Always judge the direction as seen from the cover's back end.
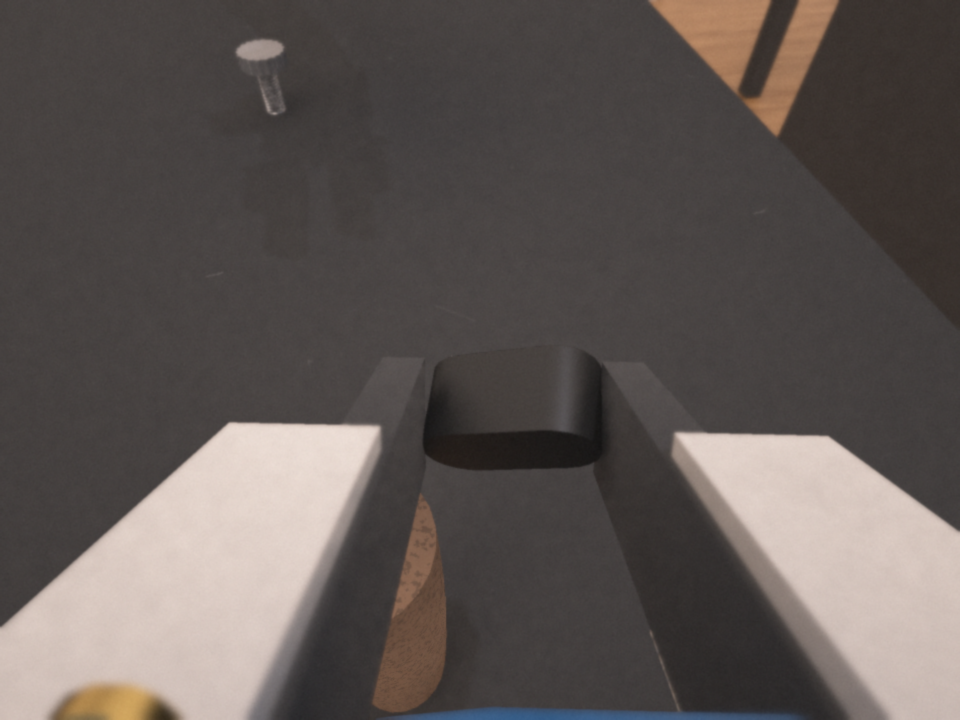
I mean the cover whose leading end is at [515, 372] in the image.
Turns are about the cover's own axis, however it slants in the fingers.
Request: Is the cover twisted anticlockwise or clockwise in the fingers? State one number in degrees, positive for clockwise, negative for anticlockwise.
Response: -22
